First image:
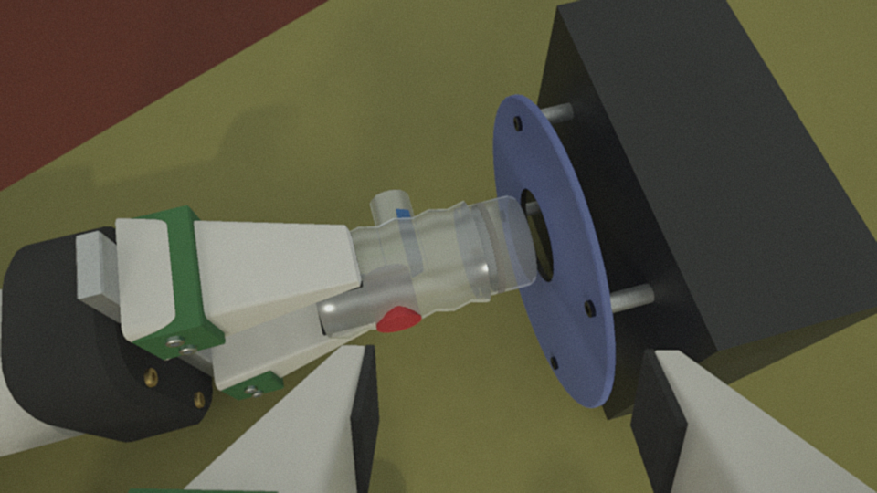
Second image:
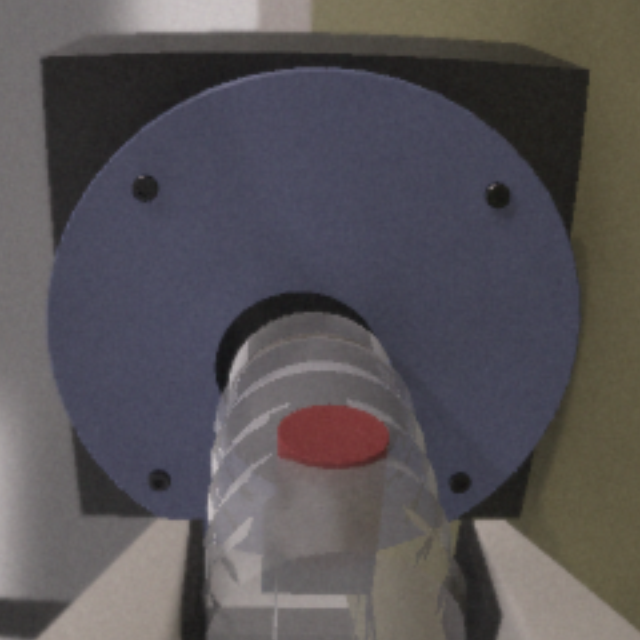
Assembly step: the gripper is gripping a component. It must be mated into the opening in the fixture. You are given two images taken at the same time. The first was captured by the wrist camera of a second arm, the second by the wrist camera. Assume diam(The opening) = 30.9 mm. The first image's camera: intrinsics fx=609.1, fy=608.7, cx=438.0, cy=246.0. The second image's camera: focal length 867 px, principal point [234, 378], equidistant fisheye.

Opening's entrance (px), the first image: [536, 235]
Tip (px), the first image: [521, 239]
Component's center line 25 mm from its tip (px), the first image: [446, 258]
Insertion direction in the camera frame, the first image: [0.97, -0.25, 0.09]
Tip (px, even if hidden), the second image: [311, 384]
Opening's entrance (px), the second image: [298, 369]
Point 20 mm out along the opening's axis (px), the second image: [302, 424]
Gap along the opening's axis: 4 mm
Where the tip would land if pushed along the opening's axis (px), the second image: [309, 373]
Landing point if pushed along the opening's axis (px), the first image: [534, 236]

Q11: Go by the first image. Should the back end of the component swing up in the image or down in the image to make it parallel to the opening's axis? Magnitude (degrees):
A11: 0°

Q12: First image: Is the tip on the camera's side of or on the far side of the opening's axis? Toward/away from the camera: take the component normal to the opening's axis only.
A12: Far side

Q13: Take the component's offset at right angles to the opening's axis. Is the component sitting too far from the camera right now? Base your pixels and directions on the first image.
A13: Yes
